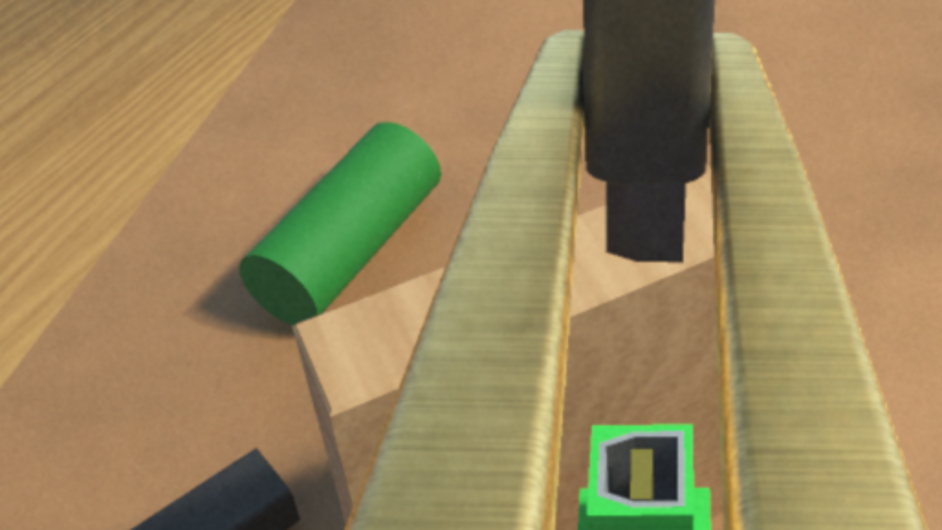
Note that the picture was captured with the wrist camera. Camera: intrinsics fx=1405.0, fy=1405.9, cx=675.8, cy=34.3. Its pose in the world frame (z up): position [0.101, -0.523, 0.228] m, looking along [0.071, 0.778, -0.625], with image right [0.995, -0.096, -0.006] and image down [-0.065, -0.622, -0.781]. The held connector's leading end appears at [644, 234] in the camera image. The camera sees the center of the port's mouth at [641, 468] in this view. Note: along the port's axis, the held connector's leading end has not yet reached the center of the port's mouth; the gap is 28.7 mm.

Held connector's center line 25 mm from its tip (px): [648, 20]
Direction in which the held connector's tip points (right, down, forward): [-0.03, 0.81, 0.58]
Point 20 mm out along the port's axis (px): [637, 332]
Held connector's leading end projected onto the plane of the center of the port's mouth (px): [649, 435]

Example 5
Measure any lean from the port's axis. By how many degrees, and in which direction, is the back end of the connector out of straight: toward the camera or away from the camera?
2°, toward the camera

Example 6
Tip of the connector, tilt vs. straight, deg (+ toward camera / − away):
-2°

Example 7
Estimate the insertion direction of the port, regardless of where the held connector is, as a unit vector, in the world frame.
[-0.01, -0.08, -1.00]

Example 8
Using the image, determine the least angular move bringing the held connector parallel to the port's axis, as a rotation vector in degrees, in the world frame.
[-2, -2, 0]

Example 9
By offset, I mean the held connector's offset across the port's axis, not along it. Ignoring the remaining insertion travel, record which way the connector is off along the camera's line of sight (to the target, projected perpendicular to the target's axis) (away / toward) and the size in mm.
Away, 4.3 mm

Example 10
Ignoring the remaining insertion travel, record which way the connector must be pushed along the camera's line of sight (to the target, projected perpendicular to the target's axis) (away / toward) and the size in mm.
Toward, 4.3 mm

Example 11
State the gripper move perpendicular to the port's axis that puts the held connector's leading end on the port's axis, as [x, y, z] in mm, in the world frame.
[-1.2, -4.2, 0.4]

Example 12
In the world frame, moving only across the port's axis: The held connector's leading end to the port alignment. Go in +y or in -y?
-y
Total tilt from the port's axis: 2°
